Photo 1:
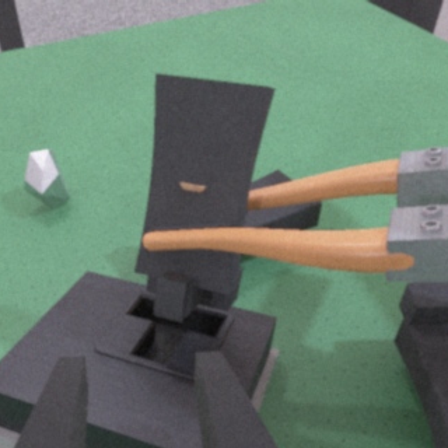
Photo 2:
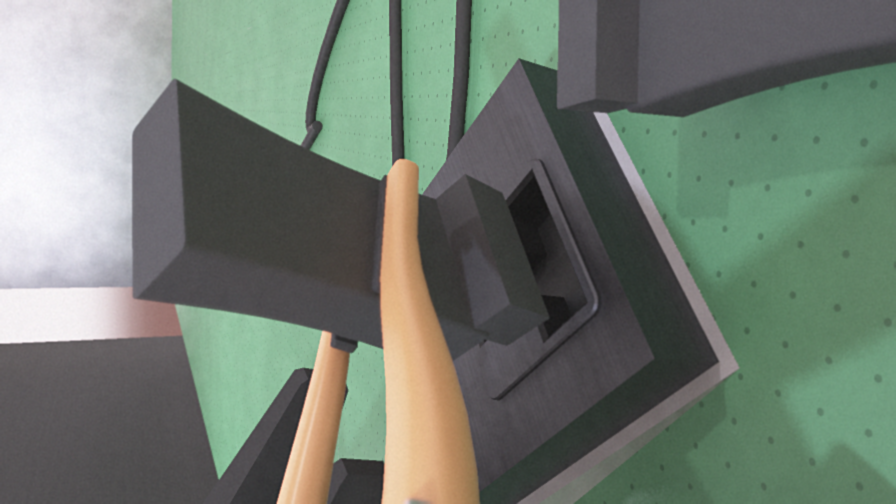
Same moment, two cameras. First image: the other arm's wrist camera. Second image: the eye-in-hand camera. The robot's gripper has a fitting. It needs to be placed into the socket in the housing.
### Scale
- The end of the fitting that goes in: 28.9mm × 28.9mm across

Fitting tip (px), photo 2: (474, 293)
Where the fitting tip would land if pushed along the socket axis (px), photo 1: (180, 332)
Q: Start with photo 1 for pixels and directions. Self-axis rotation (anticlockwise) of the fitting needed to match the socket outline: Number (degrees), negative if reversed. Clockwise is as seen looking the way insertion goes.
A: 0.0
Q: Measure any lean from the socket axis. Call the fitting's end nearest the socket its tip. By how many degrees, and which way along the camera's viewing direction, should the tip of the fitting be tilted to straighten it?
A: 14.8° away from the camera
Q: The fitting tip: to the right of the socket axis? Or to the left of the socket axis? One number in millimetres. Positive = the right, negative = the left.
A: 4.6
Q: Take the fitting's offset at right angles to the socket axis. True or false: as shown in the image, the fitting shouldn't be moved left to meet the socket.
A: False
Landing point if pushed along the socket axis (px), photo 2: (519, 298)
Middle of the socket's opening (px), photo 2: (512, 280)
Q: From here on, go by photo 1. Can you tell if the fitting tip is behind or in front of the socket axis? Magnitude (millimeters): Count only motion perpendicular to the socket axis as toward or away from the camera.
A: 1.3 mm in front
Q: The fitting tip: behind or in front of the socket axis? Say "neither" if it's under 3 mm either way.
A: neither
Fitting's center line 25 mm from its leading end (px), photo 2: (378, 260)
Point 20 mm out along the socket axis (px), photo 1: (169, 279)
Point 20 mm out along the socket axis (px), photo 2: (429, 270)
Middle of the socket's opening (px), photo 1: (167, 329)
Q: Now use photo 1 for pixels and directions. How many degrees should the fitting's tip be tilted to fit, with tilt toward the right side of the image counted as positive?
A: 4.9°
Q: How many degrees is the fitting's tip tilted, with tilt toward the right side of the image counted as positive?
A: -4.9°
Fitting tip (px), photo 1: (182, 305)
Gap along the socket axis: 11.2 mm
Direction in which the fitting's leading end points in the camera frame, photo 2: [0.68, 0.27, 0.68]
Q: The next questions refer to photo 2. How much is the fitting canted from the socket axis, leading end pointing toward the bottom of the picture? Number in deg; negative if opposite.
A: 9.6
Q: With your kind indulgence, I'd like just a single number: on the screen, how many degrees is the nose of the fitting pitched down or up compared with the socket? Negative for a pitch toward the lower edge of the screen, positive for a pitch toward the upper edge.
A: -9.6°
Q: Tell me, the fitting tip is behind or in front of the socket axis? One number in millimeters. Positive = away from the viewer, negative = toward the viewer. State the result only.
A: -3.2
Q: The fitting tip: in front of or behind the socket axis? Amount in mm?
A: 3.2 mm in front
